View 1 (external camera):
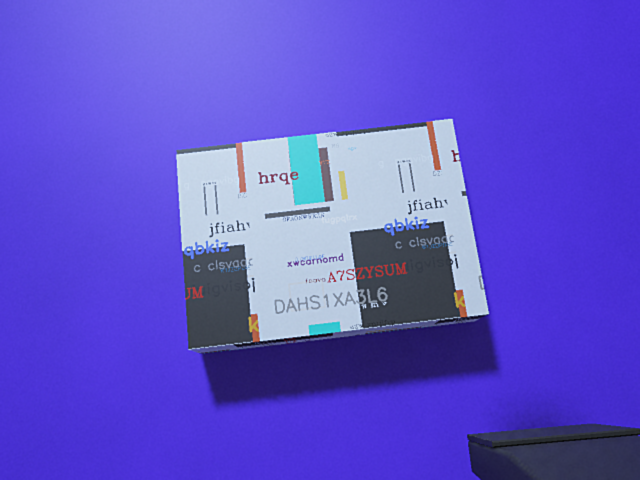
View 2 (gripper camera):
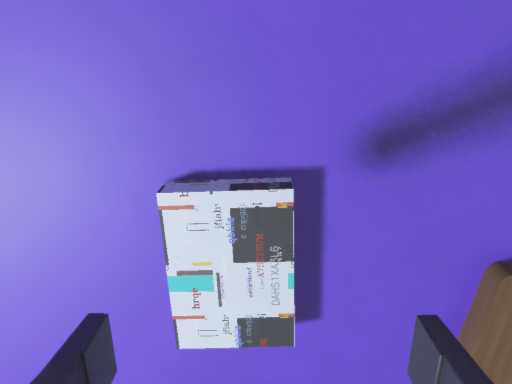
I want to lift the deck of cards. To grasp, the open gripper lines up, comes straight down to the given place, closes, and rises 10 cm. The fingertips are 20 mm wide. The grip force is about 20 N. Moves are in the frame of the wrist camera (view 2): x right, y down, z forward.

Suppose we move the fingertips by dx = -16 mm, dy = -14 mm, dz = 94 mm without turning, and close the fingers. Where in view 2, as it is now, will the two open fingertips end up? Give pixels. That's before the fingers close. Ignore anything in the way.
(148, 246) and (308, 246)

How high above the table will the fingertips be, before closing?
5 mm

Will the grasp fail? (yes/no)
no
